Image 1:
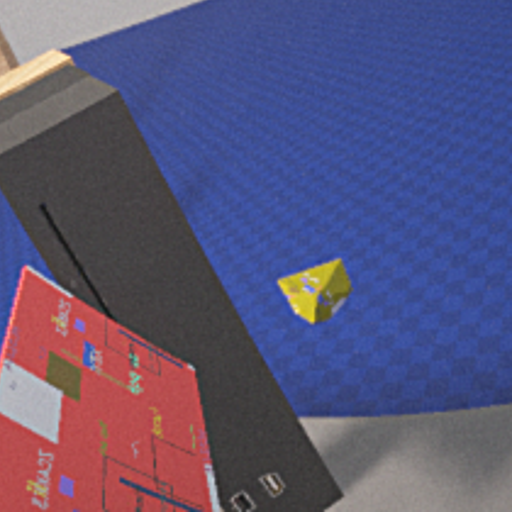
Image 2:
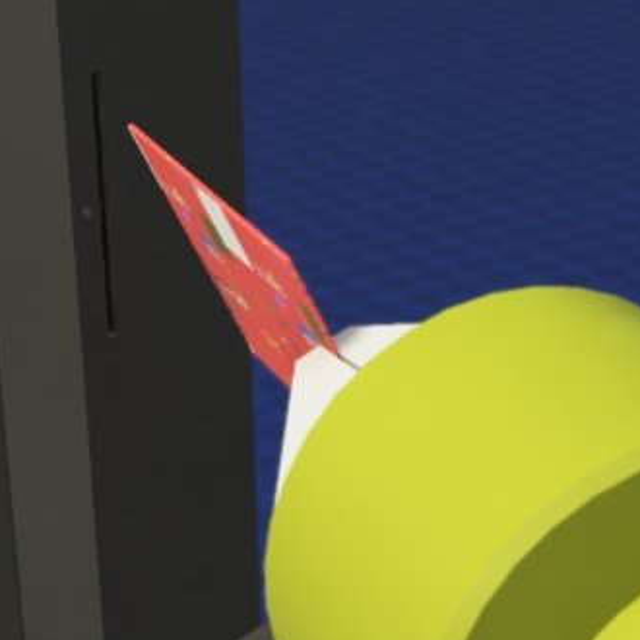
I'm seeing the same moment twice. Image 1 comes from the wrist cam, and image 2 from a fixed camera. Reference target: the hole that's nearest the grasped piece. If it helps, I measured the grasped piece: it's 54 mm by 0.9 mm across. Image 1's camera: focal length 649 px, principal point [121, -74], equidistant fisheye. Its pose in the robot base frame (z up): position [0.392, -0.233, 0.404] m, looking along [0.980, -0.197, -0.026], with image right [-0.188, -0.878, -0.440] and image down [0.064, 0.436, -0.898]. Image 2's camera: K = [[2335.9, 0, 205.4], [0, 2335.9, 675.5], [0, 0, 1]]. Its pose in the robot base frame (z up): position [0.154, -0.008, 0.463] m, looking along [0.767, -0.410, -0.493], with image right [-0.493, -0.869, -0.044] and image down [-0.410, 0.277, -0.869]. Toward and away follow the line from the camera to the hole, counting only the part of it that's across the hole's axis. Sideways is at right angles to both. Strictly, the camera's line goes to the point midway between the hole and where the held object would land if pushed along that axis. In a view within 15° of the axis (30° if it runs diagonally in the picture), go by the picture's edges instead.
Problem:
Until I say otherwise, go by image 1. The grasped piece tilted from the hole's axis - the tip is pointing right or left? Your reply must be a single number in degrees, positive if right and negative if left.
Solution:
17
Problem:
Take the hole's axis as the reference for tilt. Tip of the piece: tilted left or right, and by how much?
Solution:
Right by 17°
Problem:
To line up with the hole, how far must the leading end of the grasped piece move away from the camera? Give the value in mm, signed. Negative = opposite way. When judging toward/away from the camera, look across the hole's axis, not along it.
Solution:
1.2
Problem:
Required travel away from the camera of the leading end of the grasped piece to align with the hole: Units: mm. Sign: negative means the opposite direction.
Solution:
1.2
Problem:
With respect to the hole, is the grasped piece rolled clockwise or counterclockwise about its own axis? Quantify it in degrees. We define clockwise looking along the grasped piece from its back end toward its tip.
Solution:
counterclockwise, 25 degrees
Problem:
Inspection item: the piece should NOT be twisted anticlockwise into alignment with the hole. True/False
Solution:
True
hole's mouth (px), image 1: [85, 277]
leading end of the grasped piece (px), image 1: [112, 322]
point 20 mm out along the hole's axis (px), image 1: [102, 306]
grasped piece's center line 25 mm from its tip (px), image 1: [112, 383]
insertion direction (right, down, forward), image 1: [-0.28, 0.11, 0.95]
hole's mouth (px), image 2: [104, 208]
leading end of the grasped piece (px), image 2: [193, 240]
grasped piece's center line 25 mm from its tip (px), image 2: [235, 280]
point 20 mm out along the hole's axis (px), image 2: [159, 232]
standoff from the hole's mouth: 31.7 mm
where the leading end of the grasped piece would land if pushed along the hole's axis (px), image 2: [104, 202]
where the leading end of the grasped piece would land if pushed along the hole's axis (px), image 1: [83, 274]
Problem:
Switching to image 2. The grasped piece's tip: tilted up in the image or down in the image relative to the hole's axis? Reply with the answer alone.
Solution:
up
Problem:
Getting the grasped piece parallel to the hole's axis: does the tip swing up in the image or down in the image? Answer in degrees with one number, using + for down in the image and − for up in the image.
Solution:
8
